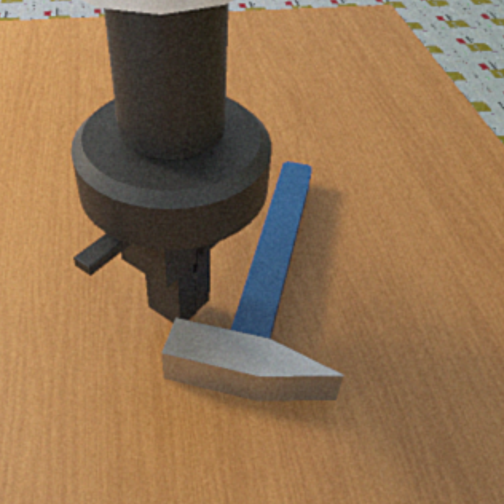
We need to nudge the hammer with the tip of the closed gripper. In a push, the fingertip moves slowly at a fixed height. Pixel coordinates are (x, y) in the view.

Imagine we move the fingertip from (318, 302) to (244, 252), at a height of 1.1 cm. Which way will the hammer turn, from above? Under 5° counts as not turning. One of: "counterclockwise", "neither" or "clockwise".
counterclockwise

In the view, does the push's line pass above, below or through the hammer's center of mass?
Above it

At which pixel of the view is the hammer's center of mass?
(241, 349)
